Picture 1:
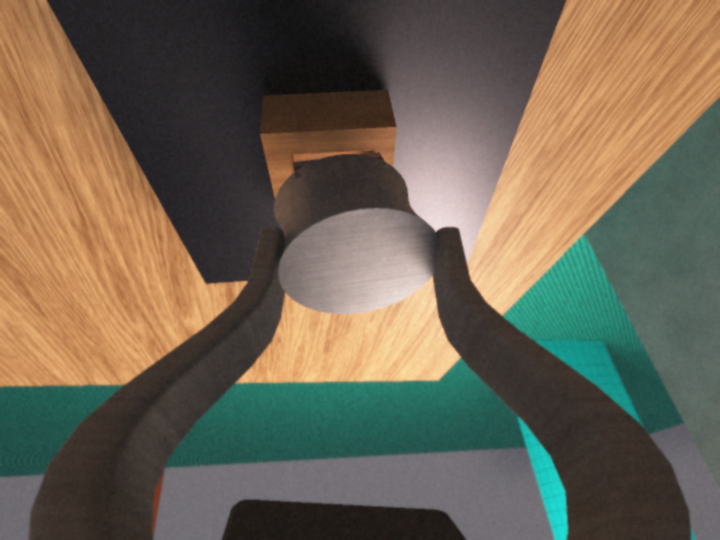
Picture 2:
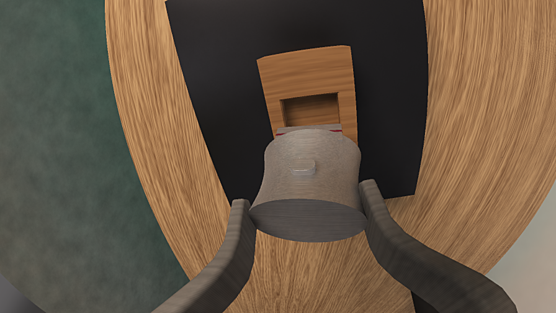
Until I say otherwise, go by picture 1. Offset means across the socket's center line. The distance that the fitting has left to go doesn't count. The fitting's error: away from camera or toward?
Toward the camera.
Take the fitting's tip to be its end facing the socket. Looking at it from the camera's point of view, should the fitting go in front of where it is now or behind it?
behind
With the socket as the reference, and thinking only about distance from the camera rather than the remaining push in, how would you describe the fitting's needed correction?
Further from the camera
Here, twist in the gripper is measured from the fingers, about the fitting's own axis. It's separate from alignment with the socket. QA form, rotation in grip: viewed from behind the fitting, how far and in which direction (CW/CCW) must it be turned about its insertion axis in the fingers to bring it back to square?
2° CW
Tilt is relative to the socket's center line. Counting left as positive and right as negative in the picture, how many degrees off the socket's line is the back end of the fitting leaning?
-6°
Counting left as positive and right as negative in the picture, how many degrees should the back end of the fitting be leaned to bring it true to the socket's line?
6°
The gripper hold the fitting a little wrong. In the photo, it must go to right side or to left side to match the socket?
Left side
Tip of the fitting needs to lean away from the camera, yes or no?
No
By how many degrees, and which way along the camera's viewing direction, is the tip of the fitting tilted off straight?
15° away from the camera
